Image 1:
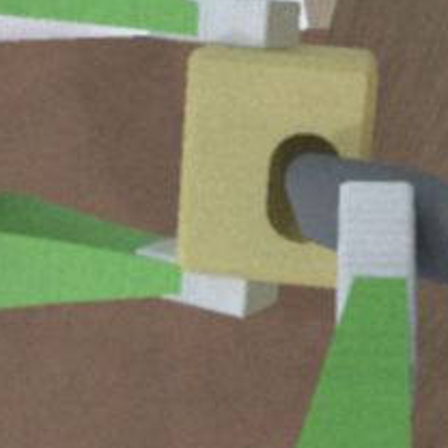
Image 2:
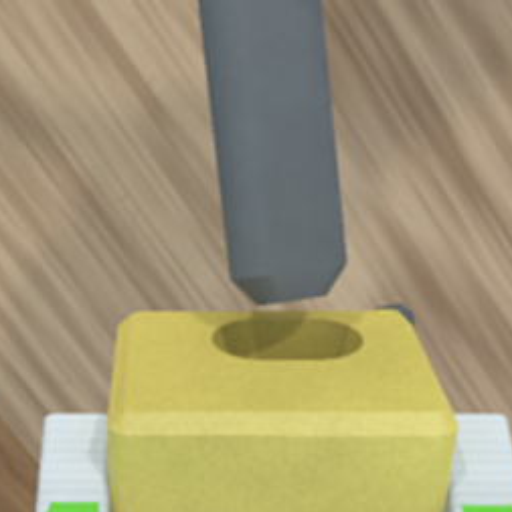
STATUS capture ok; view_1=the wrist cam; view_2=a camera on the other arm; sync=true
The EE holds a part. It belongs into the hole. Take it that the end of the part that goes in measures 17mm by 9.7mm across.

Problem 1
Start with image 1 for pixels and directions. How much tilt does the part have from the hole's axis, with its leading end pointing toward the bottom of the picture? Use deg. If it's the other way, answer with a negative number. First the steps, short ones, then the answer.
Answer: Leading end at (310, 197)
50 mm back along its center line: (429, 228)
If it were straight, that would be at (291, 267)
The difference has a component of 34.6 px toward the top of the picture
At about 7.0 px/mm, that's 34.6 / 7.0 = 4.9 mm
Its back end leans asin(4.9 / 50) = 6° that way, so its leading end points toward the bottom of the picture
So: 6
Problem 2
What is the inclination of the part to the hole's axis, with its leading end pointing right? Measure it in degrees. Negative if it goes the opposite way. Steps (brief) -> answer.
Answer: Leading end at (310, 197)
50 mm back along its center line: (429, 228)
If it were straight, that would be at (291, 267)
The difference has a component of 136.5 px right
At about 7.19 px/mm, that's 136.5 / 7.19 = 19.0 mm
Its back end leans asin(19.0 / 50) = 22° that way, so its leading end points left
So: -22
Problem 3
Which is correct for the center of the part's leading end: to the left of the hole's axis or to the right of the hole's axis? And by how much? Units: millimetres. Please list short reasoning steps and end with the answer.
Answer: Leading end at (310, 197), hole at (303, 188)
Gap along the axis ≈ 5.1 mm
Pushed straight in, it lands at (311, 192)
Its miss has a component of 7.5 px right
Scale that way ≈ 5.32 px/mm
Offset = 7.5 / 5.32 = 1.4 mm
So: Right, 1.4 mm
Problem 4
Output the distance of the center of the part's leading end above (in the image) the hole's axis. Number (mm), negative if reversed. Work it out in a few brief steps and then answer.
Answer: Leading end at (310, 197), hole at (303, 188)
Gap along the axis ≈ 5.1 mm
Pushed straight in, it lands at (311, 192)
Its miss has a component of 3.4 px toward the bottom of the picture
Scale that way ≈ 5.26 px/mm
Offset = 3.4 / 5.26 = 0.6 mm
So: -0.6
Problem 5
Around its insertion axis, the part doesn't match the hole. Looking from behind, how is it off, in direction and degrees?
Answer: Counter-clockwise by 24°
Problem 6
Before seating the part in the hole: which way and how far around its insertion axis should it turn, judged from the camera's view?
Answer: clockwise 24°
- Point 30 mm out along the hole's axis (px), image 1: (293, 223)
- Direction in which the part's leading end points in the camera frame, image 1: [-0.31, -0.12, 0.94]
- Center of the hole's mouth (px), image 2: (286, 338)
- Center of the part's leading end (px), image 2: (291, 300)
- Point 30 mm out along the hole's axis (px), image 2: (301, 119)
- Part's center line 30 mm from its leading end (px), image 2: (267, 77)
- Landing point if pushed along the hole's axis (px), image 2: (289, 334)
